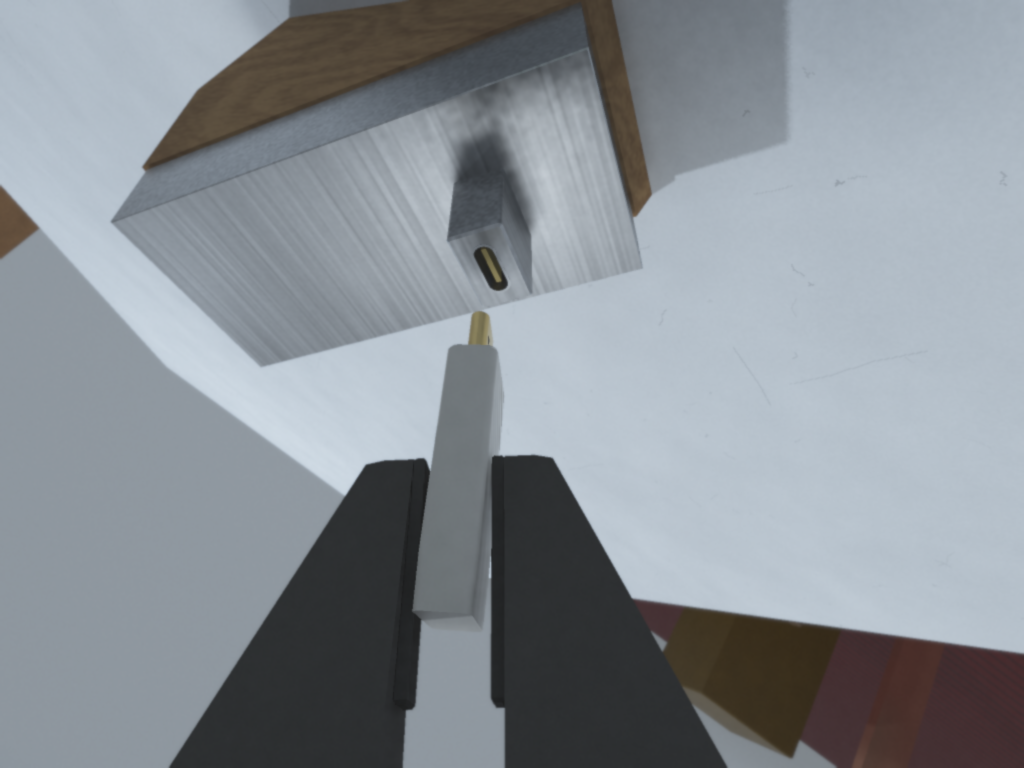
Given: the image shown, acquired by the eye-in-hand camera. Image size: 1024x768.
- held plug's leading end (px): [482, 327]
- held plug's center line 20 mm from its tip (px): [467, 461]
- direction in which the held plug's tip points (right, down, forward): [0.07, -0.87, 0.49]
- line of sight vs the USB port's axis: 40 deg
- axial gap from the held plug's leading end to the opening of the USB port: 12.0 mm
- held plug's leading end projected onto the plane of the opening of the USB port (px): [485, 271]

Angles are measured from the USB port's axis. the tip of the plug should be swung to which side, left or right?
left

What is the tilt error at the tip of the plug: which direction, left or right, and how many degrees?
Right, 3°

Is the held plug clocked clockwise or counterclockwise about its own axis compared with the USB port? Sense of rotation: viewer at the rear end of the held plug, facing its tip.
clockwise

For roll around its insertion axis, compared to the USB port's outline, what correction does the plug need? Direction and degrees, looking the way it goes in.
Counterclockwise 17°

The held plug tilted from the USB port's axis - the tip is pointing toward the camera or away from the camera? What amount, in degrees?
10 deg toward

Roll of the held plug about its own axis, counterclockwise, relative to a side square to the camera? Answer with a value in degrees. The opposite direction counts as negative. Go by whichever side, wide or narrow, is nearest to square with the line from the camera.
9

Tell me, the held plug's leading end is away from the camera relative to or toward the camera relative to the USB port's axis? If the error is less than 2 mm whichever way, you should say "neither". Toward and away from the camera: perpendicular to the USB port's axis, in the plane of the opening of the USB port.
neither
